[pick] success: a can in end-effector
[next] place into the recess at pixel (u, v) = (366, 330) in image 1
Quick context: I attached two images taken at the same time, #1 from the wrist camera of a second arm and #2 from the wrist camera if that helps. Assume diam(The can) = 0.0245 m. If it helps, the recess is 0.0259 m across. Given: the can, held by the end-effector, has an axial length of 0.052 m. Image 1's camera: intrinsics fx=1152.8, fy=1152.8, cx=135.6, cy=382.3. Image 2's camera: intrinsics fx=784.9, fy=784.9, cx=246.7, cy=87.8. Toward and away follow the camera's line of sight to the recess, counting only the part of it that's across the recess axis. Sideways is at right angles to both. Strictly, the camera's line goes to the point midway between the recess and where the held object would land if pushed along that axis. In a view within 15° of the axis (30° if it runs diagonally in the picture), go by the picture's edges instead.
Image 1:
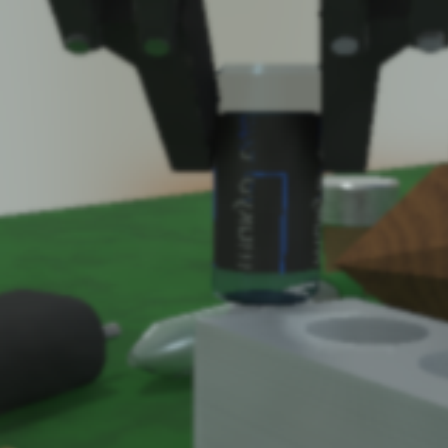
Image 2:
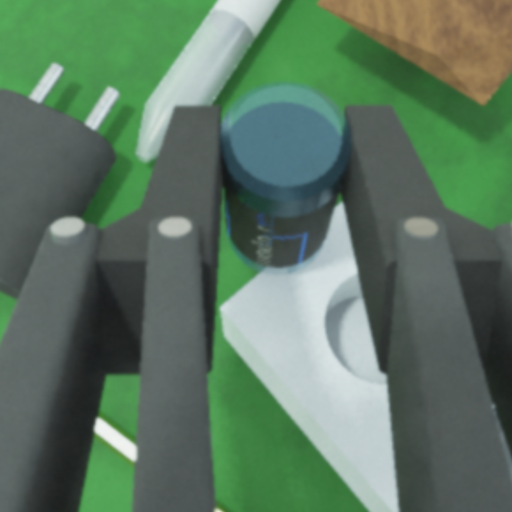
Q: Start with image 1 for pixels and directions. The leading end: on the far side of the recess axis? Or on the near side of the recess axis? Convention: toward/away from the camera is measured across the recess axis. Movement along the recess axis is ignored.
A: far side
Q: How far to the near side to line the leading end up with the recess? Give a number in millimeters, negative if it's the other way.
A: 24
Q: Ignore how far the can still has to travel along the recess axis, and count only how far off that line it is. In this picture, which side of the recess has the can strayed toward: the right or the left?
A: It has strayed toward the left.
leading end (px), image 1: (264,298)
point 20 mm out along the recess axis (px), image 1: (371,233)
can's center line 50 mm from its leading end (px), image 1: (270,73)
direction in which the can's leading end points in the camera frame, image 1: [0.00, 0.96, 0.27]
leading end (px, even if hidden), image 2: (276,227)
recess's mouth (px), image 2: (380,325)
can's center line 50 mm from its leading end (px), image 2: (285,139)
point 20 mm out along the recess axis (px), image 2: (394,304)
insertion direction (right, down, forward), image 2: [0.00, 0.48, 0.88]
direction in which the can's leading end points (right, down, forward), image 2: [0.00, 0.48, 0.88]
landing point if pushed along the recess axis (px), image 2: (276,229)
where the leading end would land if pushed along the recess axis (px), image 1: (264,303)
